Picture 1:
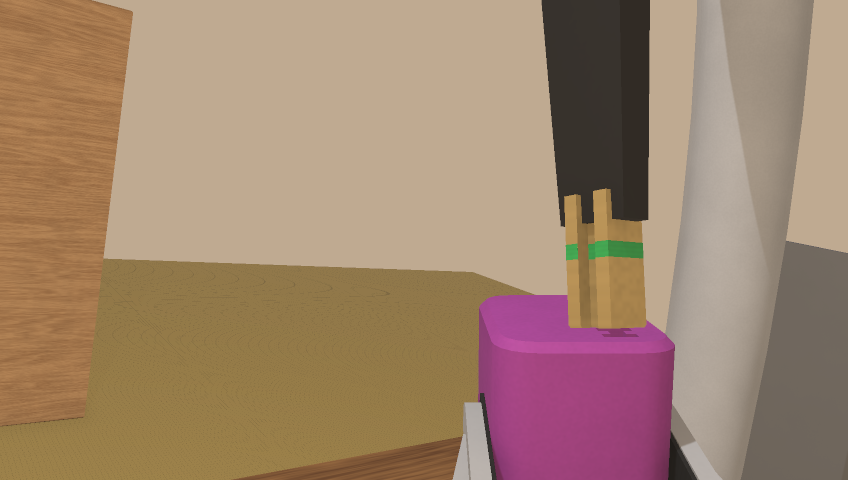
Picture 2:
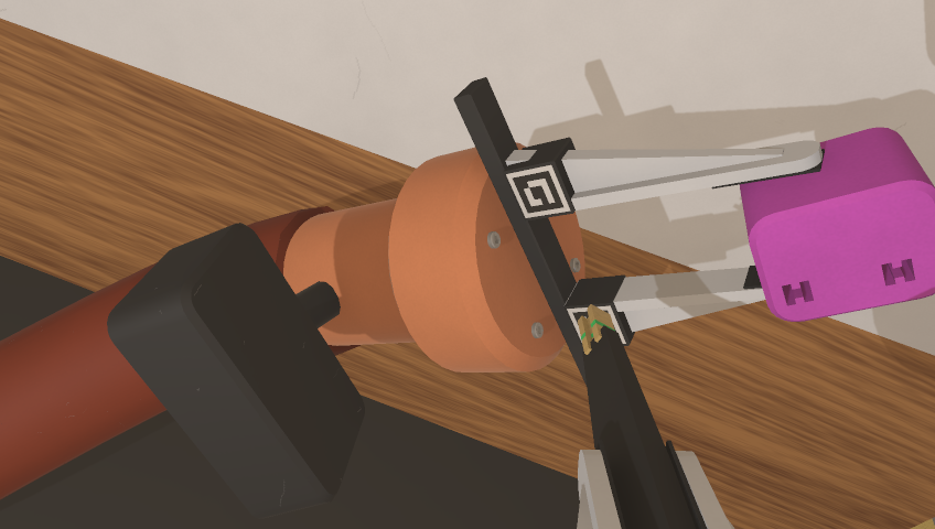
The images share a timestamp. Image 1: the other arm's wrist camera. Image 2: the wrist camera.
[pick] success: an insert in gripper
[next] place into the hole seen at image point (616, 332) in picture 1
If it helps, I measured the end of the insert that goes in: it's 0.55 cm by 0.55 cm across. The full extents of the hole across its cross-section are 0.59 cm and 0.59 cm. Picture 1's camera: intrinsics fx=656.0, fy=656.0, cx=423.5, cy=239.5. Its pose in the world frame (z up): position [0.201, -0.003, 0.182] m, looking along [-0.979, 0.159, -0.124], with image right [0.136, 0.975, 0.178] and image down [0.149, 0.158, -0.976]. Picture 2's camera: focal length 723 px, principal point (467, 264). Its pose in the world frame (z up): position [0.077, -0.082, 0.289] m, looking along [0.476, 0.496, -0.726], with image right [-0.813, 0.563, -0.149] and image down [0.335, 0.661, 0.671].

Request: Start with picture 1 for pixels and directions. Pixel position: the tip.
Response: (607, 327)
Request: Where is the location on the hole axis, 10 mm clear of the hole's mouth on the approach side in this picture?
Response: (619, 275)
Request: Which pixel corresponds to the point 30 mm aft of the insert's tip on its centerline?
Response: (596, 48)
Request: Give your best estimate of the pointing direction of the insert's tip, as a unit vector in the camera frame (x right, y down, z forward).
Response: [0.01, 0.99, -0.11]
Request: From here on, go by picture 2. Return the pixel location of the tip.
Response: (593, 317)
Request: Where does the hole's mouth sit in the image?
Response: (797, 293)
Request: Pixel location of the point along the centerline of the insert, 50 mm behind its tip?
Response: (632, 465)
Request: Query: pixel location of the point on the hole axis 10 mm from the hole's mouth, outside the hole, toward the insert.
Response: (804, 318)
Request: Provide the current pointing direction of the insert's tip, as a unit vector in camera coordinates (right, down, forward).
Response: [0.02, -0.46, 0.89]
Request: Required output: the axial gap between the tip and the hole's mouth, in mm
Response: 12.7 mm
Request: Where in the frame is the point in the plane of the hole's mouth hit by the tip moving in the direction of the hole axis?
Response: (598, 287)
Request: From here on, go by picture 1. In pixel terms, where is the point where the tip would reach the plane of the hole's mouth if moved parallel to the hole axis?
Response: (602, 444)
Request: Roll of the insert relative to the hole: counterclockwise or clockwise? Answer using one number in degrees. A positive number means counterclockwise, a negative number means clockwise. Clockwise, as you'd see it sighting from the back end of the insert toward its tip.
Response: 35
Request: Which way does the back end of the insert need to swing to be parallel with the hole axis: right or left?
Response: right
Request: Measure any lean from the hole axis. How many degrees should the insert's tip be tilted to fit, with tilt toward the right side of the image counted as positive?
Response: -4°
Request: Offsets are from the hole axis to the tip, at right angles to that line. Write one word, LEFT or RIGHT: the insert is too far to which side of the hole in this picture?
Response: LEFT
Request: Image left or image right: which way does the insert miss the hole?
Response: Image left
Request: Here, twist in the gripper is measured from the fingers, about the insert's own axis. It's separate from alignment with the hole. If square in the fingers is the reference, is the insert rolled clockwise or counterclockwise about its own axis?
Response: clockwise
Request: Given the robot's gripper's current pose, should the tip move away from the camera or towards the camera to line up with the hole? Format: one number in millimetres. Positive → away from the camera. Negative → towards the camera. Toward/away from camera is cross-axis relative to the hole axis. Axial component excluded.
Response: 46.3
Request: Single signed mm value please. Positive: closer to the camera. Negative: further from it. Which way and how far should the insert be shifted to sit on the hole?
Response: -46.3
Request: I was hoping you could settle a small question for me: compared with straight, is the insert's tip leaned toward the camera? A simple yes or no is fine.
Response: Yes
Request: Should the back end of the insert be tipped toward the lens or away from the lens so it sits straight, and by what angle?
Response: Toward the lens, 13°
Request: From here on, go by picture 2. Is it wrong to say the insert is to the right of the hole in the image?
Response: Yes
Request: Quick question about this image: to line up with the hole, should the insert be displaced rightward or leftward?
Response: It should be displaced rightward.
